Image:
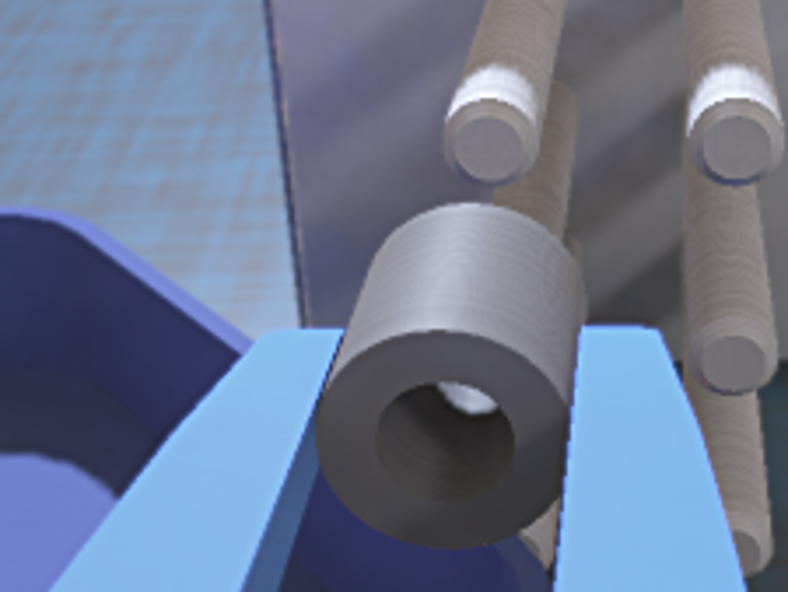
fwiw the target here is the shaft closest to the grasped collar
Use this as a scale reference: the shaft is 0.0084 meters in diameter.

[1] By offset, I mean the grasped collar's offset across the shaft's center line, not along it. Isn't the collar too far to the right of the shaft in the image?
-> Yes
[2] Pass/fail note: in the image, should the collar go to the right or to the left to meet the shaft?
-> To the left
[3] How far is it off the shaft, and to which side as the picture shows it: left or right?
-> 2 mm to the right
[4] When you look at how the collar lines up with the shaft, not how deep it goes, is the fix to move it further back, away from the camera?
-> No
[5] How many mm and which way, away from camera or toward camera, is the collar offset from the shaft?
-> 4 mm away from the camera.
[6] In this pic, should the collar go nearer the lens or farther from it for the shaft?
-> Nearer
